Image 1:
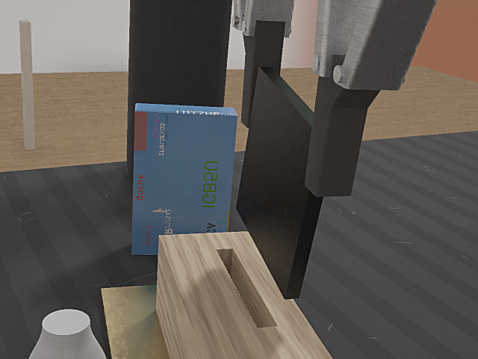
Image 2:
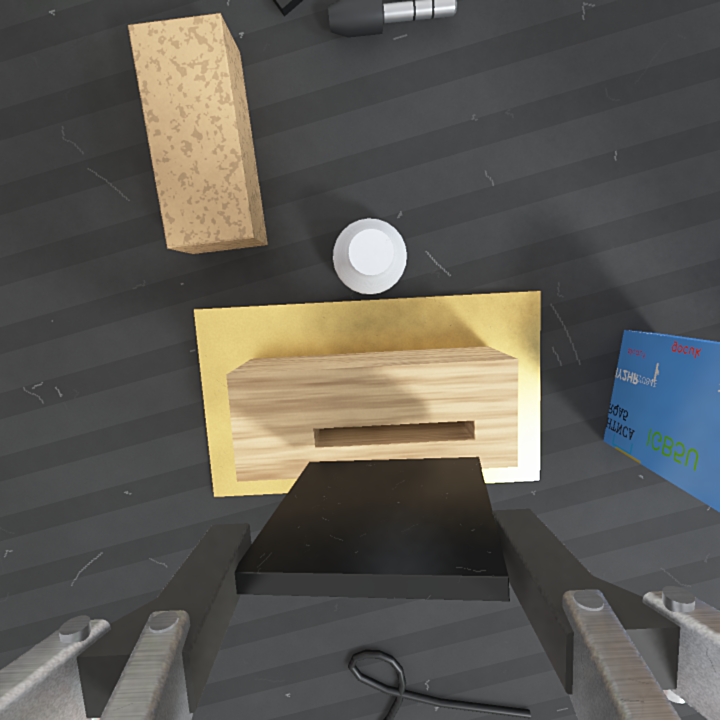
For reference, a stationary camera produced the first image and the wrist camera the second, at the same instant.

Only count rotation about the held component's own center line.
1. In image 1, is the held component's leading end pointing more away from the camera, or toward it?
away

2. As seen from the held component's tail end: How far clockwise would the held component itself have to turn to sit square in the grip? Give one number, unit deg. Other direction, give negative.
2

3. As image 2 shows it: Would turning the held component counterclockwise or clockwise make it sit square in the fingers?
clockwise

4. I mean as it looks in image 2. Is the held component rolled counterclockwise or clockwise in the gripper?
counterclockwise

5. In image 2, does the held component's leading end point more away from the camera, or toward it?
away

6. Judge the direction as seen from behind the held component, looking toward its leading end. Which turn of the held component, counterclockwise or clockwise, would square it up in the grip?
clockwise
